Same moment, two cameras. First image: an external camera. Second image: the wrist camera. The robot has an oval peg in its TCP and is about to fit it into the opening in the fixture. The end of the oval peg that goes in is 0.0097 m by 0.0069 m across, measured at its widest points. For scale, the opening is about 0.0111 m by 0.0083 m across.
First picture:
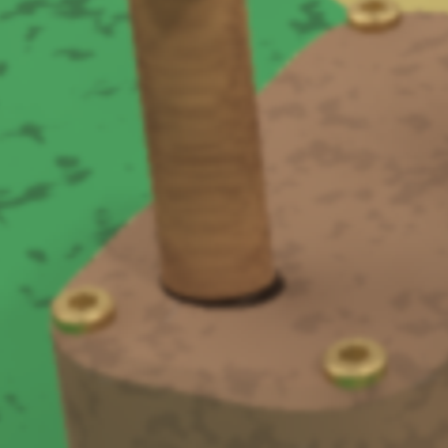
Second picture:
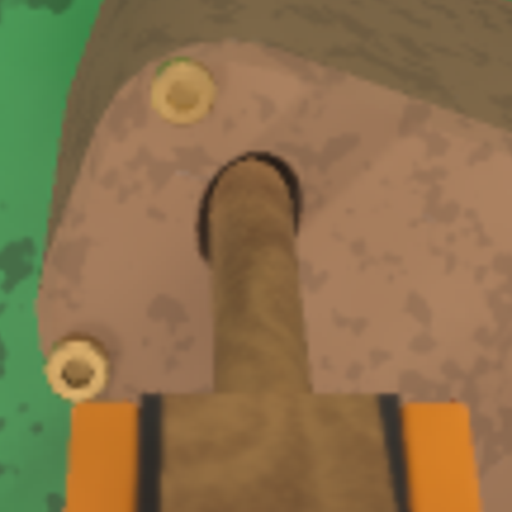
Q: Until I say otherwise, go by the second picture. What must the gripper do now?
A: Roll the oval peg 20.7 degrees clockwise, as seen from its back end. Then guide it straight in.
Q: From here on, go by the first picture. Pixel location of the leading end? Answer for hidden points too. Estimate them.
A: (218, 279)
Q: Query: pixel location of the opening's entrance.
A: (222, 282)
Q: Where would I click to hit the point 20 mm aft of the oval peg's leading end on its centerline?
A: (195, 71)
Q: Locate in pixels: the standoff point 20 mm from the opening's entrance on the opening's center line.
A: (198, 73)
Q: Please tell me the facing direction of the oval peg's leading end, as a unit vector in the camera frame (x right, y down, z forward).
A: [0.04, 0.84, 0.54]
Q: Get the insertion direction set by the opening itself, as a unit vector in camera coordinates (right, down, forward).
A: [0.04, 0.84, 0.54]
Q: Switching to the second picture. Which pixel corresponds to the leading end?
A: (250, 214)
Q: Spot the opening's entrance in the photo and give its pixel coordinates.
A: (249, 216)
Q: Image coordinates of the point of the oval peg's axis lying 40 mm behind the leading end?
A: (268, 475)
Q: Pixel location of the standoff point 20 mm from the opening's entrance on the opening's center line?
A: (257, 331)
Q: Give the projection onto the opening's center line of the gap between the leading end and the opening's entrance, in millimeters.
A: 0.1 mm
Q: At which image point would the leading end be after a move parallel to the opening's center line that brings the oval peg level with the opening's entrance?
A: (250, 213)
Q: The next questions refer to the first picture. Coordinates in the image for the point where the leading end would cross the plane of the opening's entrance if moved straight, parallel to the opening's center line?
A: (218, 281)
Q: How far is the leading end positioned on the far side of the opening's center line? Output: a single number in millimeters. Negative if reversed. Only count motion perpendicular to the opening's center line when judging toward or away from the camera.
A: 0.2
